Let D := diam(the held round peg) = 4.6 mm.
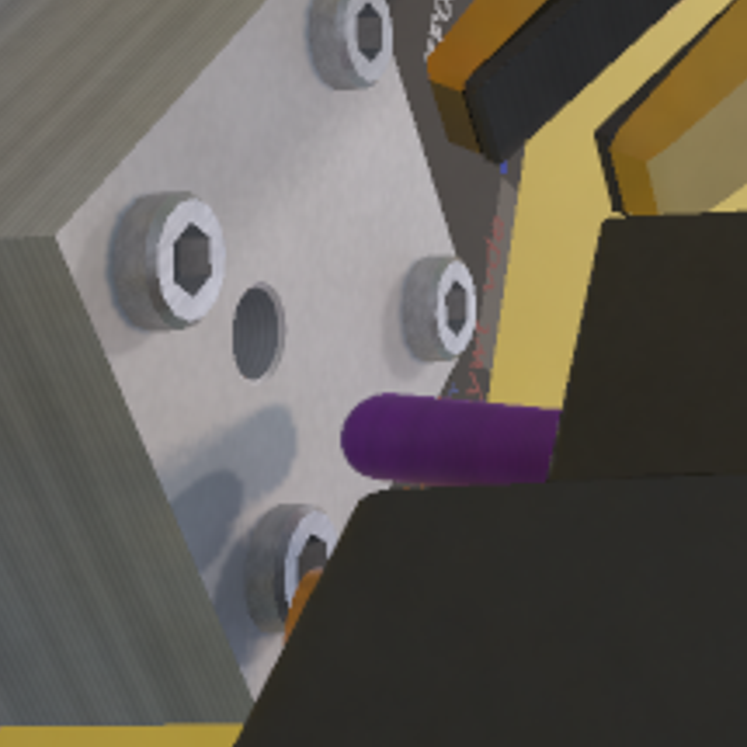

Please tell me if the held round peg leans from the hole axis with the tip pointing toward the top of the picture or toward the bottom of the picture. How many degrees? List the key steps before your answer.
Tip at (353, 432)
10 mm back along its center line: (499, 448)
If it were straight, that would be at (526, 426)
The difference has a component of 19.3 px toward the bottom of the picture
At about 19.27 px/mm, that's 19.3 / 19.27 = 1.0 mm
Its back end leans asin(1.0 / 10) = 6° that way, so its tip points toward the top of the picture
Final answer: Up, 6°

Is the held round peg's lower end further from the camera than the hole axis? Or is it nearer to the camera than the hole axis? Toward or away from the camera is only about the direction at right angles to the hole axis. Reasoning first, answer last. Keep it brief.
Tip at (353, 432), hole at (259, 333)
Gap along the axis ≈ 3.4 mm
Pushed straight in, it lands at (295, 434)
Its miss has a component of 40.2 px further from the camera
Scale that way ≈ 9.55 px/mm
Offset = 40.2 / 9.55 = 4.2 mm
Final answer: Further

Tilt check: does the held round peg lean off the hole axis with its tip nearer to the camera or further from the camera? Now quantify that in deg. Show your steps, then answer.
If it were straight, the held round peg would be seen about 63° from end-on
It's seen about 48° from end-on
Its back end leans 63 - 48 = 15° nearer to the camera, so its tip points further from the camera
Final answer: Further, 15°

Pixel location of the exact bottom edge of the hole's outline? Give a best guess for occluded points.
(257, 380)

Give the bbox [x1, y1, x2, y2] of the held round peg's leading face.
[339, 413, 366, 452]

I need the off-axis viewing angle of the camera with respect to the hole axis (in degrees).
60°

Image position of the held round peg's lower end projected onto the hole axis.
(318, 330)

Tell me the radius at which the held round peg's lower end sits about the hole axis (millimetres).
6.9 mm
